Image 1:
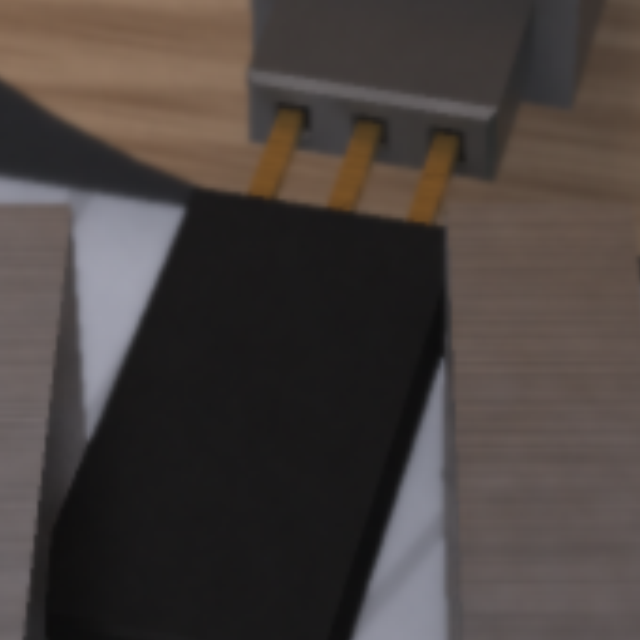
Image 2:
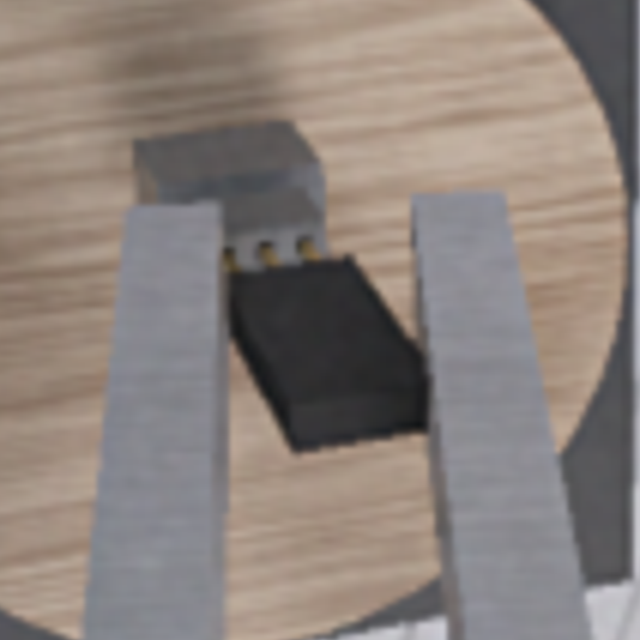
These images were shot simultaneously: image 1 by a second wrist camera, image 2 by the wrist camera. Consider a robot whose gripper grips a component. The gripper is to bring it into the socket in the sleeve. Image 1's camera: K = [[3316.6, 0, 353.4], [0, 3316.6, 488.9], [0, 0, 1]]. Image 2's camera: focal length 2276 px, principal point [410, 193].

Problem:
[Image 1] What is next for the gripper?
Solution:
It's lined up and straight, so push it straight in.
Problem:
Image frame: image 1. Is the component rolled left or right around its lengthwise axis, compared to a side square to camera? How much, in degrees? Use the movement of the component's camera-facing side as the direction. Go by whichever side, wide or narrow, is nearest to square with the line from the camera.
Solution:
15 deg left
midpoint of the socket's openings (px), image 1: [369, 131]
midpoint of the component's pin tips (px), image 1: [369, 132]
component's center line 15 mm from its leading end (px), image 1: [284, 364]
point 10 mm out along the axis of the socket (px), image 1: [313, 283]
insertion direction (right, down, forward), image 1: [0.24, -0.71, 0.67]
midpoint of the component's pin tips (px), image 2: [265, 253]
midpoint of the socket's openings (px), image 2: [265, 251]
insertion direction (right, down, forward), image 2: [-0.29, -0.35, 0.89]
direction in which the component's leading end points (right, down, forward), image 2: [-0.29, -0.35, 0.89]
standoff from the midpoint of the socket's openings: 0.2 mm
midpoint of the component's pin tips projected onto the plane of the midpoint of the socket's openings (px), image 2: [265, 252]
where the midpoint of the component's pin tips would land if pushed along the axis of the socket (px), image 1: [370, 129]
